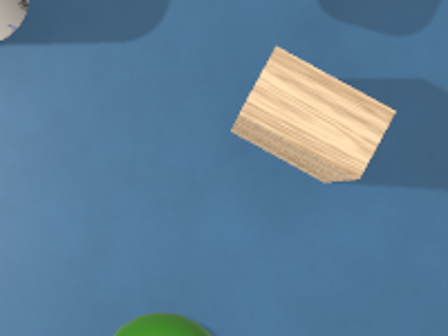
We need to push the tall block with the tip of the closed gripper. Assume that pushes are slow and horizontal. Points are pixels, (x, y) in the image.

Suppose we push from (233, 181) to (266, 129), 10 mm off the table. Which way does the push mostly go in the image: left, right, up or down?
up

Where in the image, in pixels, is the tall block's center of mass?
(303, 122)

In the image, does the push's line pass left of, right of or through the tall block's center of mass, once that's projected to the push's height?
Left of it

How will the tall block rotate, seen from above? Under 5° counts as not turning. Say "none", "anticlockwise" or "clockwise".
clockwise
